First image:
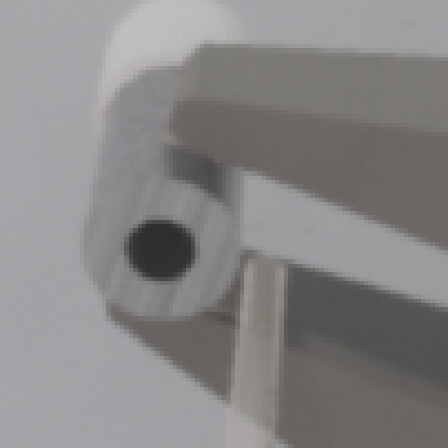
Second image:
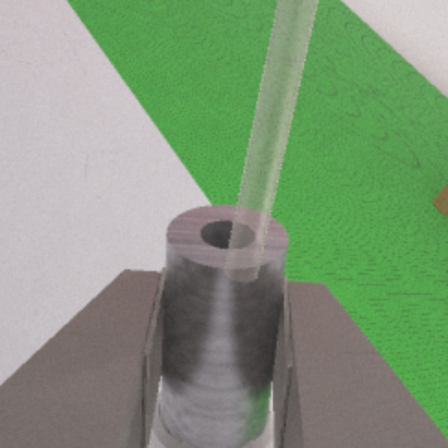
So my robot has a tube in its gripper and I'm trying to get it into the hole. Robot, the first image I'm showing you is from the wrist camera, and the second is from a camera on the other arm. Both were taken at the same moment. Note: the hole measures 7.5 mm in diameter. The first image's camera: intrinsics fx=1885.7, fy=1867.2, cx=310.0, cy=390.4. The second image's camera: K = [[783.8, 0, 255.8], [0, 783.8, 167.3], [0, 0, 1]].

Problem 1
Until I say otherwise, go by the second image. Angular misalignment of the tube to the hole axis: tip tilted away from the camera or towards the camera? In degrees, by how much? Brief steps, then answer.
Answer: If it were straight, the tube would be seen about 56° from end-on
It's seen about 60° from end-on
Its tail end leans 60 - 56 = 4° away from the camera, so its tip points towards the camera
Answer: Towards, 4°

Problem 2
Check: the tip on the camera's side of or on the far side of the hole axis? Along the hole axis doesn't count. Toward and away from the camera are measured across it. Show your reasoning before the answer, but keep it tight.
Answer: The second image: tip at (240, 273), hole at (227, 234)
The first image: tip at (265, 273), hole at (161, 250)
Let g be the gap along the axis, d the offset away from the second image's camera, and s the offset to the right in the second image
s ≈ 2.0 mm
In the second image it looks -4.6 mm out along the axis: 0.86 g + 0.52 d - 0.01 s = -4.6
In the first image it looks 11.0 mm across the axis (right is positive): -0.97 d + 0.23 s = 11.0
Solving: g = 1.2 mm, d = -10.9 mm
Answer: Camera's side

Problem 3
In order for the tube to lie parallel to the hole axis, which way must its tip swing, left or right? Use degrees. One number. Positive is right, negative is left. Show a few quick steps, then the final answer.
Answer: Tip at (240, 273)
30 mm back along its center line: (290, 34)
If it were straight, that would be at (260, 35)
The difference has a component of 30.3 px right
At about 9.37 px/mm, that's 30.3 / 9.37 = 3.2 mm
Its tail end leans asin(3.2 / 30) = 6° that way, so its tip points left
Answer: +6

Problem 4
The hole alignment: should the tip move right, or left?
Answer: Left
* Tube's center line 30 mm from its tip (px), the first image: (254, 389)
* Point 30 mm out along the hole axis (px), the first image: (143, 400)
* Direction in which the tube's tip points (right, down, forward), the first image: [0.01, -0.41, 0.91]
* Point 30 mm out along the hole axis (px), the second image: (244, 17)
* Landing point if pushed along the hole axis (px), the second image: (239, 281)
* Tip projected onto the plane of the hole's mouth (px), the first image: (265, 268)

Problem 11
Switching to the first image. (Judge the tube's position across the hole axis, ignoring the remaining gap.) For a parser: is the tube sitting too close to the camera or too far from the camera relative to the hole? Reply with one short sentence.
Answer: It is too far from the camera.

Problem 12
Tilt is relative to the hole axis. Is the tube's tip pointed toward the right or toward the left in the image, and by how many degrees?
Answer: Toward the right, 2°

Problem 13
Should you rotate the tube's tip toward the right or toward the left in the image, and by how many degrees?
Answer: Toward the left, 2°

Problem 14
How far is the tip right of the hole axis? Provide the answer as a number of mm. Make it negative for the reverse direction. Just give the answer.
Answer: +10.9
